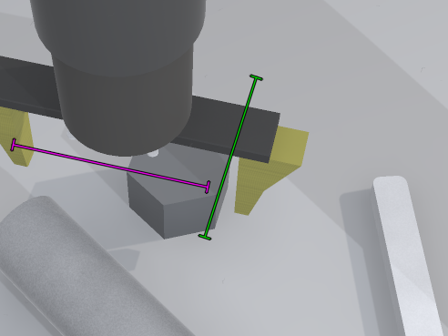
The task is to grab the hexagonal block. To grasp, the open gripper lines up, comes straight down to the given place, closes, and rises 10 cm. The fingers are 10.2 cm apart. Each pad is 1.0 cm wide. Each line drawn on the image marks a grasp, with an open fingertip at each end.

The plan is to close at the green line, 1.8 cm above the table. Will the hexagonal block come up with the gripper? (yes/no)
no
